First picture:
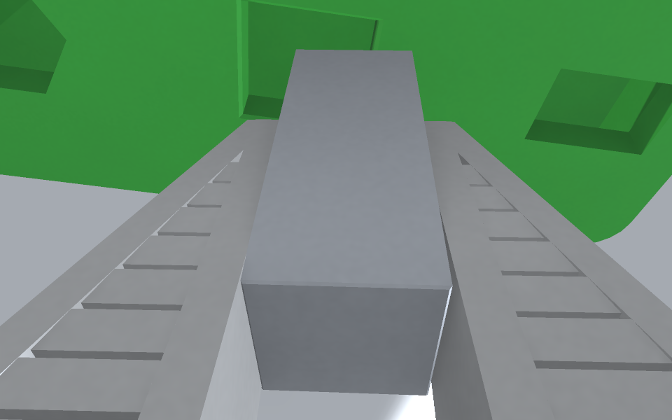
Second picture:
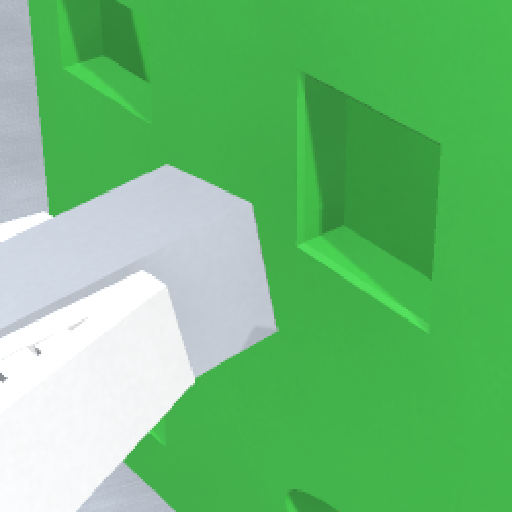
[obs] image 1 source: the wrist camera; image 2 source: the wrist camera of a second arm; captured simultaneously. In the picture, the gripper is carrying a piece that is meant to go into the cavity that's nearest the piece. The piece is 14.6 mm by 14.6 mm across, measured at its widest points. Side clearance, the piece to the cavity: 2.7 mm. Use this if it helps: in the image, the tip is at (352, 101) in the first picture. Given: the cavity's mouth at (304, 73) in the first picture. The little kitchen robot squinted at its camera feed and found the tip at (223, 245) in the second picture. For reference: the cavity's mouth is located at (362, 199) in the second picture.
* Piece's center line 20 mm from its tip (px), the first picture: (349, 195)
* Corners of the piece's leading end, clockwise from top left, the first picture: (296, 48), (412, 50), (402, 147), (302, 145)
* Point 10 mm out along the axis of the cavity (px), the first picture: (298, 111)
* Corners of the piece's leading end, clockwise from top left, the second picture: (168, 163), (253, 202), (278, 330), (196, 284)
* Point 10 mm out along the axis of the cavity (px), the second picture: (284, 231)
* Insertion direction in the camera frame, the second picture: [0.78, -0.33, 0.54]
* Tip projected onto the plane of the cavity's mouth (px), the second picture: (315, 208)
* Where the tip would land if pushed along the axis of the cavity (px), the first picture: (355, 54)
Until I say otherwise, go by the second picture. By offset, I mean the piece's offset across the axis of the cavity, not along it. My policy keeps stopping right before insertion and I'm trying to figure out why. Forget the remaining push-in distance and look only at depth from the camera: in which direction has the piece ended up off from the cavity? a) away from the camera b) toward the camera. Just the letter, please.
a
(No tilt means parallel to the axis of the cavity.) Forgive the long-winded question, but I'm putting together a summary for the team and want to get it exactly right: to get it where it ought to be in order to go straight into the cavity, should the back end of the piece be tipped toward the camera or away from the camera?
Toward
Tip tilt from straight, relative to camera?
3° toward the camera.
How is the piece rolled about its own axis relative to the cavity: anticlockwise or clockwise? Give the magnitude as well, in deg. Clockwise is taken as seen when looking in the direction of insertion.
Anticlockwise, 8°
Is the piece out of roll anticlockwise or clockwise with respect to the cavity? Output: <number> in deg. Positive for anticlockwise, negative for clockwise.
8
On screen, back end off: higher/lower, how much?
Lower, 5°
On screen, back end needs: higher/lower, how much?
Higher, 5°
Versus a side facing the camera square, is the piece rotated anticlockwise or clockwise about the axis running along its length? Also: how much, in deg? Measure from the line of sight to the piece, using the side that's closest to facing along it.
Clockwise, 32°
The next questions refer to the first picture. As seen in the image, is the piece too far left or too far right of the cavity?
Too far right
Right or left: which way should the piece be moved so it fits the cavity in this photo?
left
